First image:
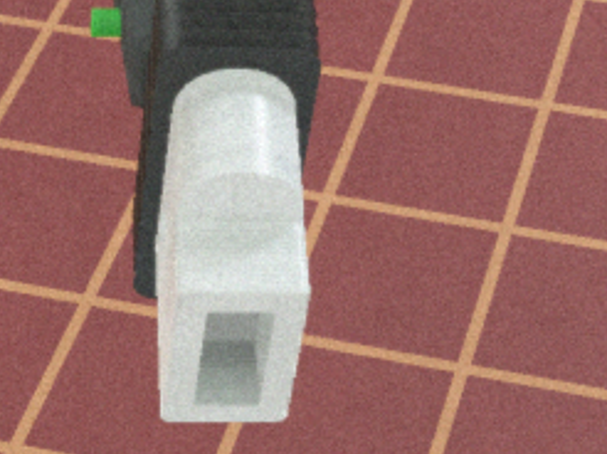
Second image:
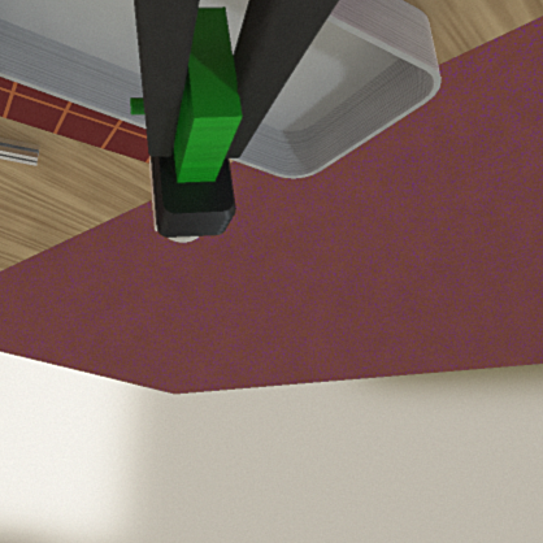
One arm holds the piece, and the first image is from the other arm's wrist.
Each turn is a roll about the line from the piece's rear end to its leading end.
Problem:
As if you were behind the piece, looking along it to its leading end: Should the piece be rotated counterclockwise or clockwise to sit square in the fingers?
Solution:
clockwise
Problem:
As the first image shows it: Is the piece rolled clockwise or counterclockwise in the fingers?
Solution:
clockwise
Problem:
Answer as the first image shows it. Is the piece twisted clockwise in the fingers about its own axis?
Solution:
yes
